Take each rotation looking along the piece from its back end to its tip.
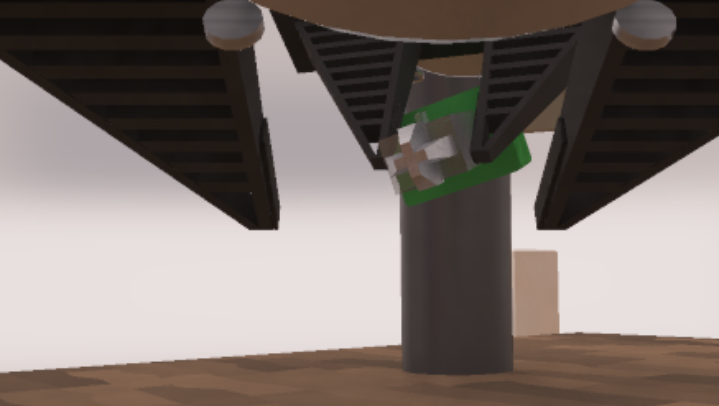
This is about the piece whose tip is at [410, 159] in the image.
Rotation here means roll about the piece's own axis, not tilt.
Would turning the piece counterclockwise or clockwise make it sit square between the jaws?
counterclockwise
